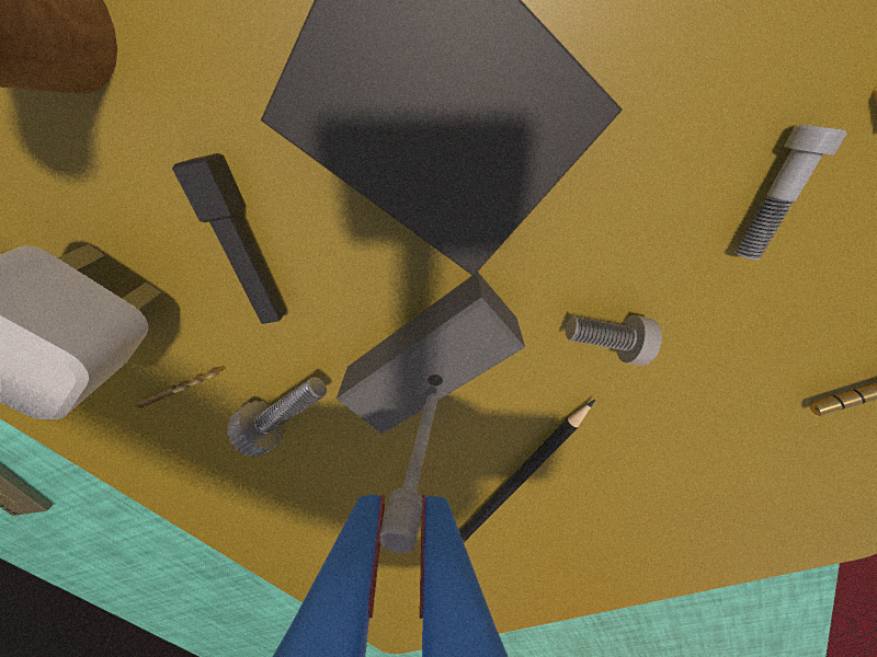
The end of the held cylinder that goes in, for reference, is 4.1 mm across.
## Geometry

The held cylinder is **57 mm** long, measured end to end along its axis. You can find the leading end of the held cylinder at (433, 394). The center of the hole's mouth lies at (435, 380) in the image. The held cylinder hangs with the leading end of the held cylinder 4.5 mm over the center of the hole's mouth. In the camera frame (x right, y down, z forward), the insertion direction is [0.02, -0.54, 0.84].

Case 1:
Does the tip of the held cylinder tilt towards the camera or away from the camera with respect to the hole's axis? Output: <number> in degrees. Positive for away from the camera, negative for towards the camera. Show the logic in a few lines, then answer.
Tip at (433, 394)
50 mm back along its center line: (402, 516)
If it were straight, that would be at (427, 521)
The difference has a component of 1.8 px towards the camera
At about 2.13 px/mm, that's 1.8 / 2.13 = 0.8 mm
Its back end leans asin(0.8 / 50) = 1° that way, so its tip points away from the camera
Answer: 1
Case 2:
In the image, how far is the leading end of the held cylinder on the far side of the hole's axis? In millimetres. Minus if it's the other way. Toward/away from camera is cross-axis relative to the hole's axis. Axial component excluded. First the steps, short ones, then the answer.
Tip at (433, 394), hole at (435, 380)
Gap along the axis ≈ 4.5 mm
Pushed straight in, it lands at (433, 386)
Its miss has a component of 6.5 px away from the camera
Scale that way ≈ 1.98 px/mm
Offset = 6.5 / 1.98 = 3.3 mm
Answer: 3.3
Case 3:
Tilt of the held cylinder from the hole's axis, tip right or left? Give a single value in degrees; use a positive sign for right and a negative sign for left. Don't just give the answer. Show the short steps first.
Tip at (433, 394)
50 mm back along its center line: (402, 516)
If it were straight, that would be at (427, 521)
The difference has a component of 24.7 px left
At about 3.72 px/mm, that's 24.7 / 3.72 = 6.6 mm
Its back end leans asin(6.6 / 50) = 8° that way, so its tip points right
Answer: 8
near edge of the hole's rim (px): (435, 374)
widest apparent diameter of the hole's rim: 15 px
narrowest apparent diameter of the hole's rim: 12 px
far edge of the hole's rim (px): (435, 386)
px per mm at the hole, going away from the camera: 2.0
